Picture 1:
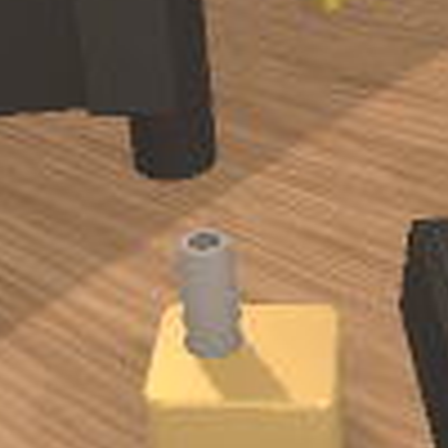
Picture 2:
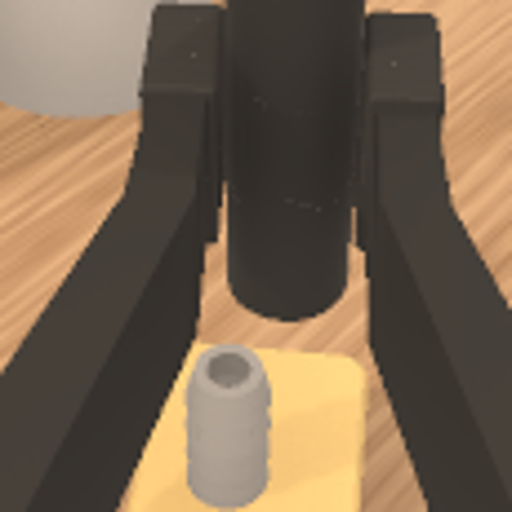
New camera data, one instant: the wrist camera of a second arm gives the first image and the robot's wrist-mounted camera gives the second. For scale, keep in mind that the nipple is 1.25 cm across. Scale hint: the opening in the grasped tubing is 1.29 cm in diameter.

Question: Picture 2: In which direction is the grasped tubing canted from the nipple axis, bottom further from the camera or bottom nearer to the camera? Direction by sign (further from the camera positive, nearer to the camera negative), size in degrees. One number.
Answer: 0
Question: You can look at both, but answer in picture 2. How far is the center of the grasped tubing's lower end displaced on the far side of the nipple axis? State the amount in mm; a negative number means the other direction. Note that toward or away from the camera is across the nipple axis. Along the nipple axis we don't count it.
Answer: -3.1
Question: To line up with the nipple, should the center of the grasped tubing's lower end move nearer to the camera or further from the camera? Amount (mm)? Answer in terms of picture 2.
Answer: Further, 3.1 mm
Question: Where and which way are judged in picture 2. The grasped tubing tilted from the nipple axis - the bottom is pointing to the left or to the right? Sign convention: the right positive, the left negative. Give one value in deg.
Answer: 1
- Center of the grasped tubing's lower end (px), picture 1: [175, 161]
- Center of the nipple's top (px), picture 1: [203, 241]
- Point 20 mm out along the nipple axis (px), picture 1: [194, 153]
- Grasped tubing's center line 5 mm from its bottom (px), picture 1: [173, 137]
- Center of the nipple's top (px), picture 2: [228, 369]
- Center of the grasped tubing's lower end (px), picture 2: [287, 277]
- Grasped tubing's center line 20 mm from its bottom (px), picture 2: [290, 165]
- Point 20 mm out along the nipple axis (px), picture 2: [229, 273]
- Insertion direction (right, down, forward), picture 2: [-0.04, 0.77, 0.64]
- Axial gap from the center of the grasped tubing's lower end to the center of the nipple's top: 22.7 mm
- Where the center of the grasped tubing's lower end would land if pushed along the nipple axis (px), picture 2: [282, 388]
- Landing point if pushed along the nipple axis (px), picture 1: [186, 263]
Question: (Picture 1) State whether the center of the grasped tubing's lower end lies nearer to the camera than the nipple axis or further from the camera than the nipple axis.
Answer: Nearer
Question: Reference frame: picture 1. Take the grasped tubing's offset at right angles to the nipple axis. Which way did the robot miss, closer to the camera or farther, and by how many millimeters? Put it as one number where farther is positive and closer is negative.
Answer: -7.3 mm
